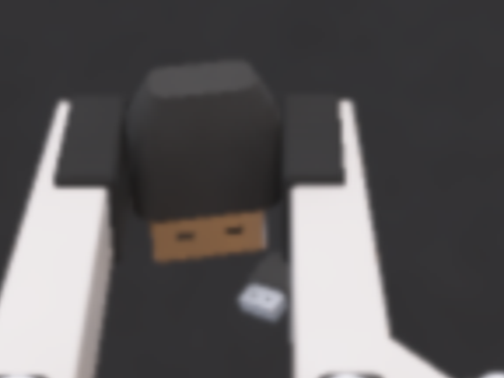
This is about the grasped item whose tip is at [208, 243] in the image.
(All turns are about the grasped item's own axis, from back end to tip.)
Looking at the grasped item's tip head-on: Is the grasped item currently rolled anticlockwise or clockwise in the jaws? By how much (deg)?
clockwise, 9.6°
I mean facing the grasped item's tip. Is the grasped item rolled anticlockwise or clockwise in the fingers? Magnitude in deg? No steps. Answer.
clockwise, 9.6°
